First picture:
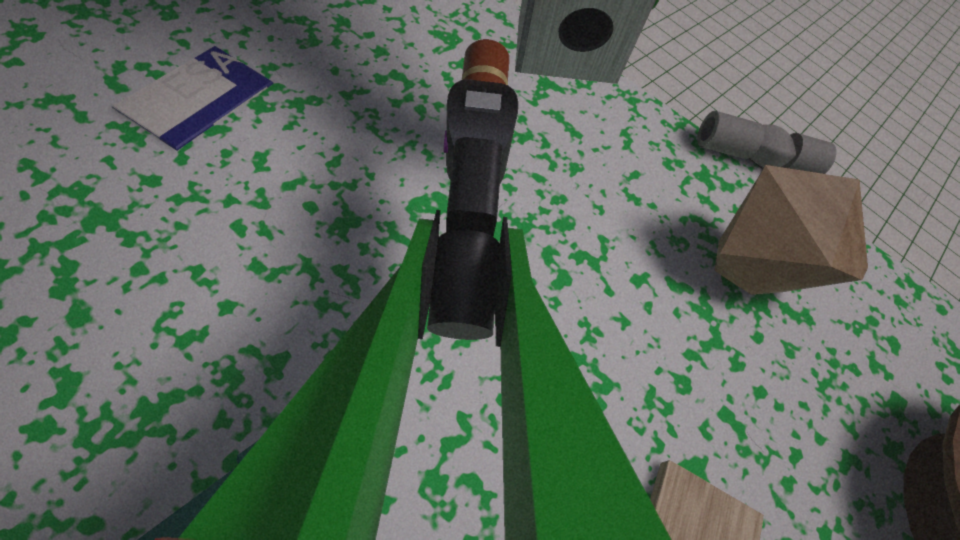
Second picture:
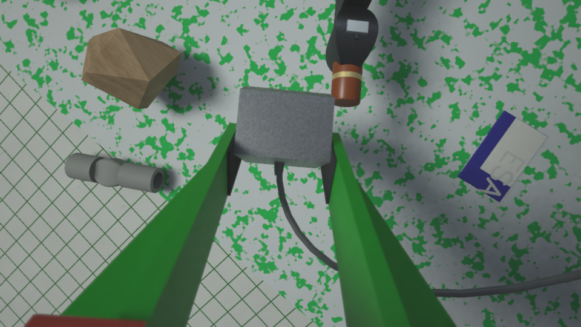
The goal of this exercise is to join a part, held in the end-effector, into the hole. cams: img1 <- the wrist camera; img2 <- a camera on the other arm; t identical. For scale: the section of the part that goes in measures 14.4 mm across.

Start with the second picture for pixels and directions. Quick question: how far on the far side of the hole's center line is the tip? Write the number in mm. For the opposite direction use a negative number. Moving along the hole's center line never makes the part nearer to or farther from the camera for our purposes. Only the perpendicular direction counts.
+12.4
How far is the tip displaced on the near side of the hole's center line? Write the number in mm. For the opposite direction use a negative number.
-12.4
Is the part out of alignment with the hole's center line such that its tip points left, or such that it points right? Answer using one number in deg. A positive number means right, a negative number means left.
0
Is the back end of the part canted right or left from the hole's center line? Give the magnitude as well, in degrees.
0°
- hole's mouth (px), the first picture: (585, 30)
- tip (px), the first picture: (487, 56)
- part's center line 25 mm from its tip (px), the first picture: (480, 120)
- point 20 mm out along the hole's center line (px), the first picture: (585, 82)
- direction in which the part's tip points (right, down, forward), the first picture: [0.08, -0.93, 0.36]
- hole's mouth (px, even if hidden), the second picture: (284, 102)
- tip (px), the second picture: (345, 103)
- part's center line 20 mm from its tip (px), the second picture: (348, 63)
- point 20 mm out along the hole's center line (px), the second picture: (288, 59)
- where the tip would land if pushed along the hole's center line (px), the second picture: (344, 113)
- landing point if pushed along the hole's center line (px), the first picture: (488, 43)
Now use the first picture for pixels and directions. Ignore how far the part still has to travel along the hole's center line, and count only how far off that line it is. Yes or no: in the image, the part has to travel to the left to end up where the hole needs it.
No
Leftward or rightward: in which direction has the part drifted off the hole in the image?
Leftward
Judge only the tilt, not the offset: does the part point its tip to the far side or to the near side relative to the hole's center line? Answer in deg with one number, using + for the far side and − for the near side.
0
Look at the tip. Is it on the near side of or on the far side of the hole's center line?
far side
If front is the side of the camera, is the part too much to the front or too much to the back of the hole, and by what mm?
Too much to the back, 5.6 mm.
